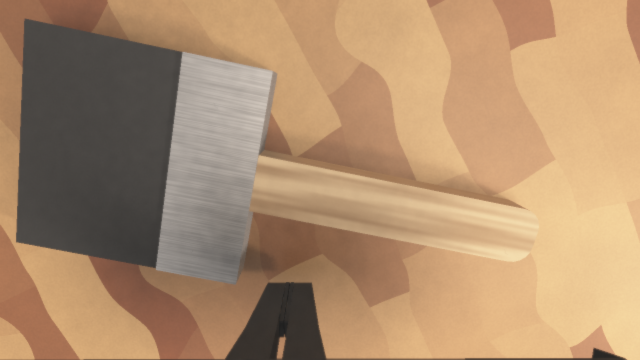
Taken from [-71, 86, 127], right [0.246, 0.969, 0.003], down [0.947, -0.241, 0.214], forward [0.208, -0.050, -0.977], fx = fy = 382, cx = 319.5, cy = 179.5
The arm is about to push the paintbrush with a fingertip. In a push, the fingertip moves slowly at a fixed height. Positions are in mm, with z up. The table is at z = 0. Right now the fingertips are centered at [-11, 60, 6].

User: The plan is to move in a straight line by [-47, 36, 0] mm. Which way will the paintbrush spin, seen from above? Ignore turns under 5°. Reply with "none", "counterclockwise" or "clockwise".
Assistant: counterclockwise
